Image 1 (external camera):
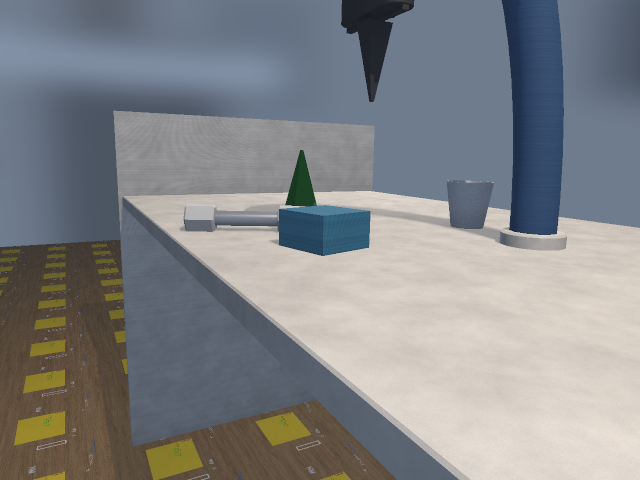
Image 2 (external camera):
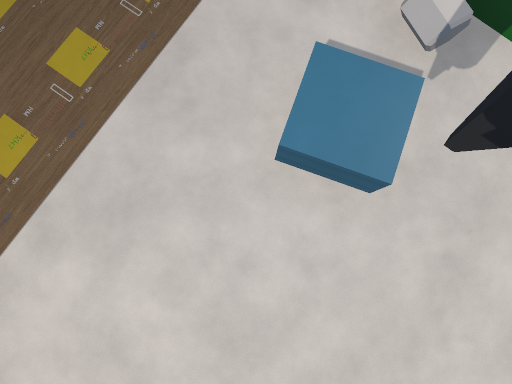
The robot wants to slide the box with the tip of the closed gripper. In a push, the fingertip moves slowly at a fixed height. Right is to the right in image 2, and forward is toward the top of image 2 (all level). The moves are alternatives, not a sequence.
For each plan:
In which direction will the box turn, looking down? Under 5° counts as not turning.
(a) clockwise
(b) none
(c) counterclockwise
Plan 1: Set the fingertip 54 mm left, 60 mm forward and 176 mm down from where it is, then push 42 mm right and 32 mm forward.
a
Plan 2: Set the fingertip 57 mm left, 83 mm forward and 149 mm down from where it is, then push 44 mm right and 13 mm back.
b
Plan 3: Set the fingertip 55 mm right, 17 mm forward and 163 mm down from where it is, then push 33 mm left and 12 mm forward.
a
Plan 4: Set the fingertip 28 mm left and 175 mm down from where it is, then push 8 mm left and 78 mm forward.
a
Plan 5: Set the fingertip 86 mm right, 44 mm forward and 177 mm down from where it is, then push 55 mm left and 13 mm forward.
b
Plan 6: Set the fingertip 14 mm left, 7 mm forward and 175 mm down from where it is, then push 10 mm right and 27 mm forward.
b
